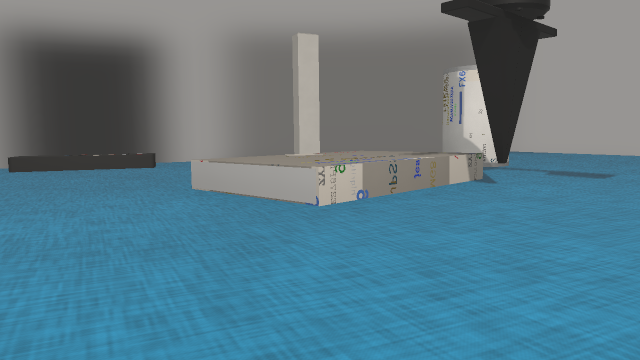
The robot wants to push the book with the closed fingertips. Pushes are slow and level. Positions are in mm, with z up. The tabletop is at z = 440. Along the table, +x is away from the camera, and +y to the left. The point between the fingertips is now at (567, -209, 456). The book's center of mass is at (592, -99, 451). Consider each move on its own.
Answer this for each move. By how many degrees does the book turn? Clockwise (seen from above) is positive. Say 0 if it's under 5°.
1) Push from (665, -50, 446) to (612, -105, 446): 12
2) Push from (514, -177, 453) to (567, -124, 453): 0
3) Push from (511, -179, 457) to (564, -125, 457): 0
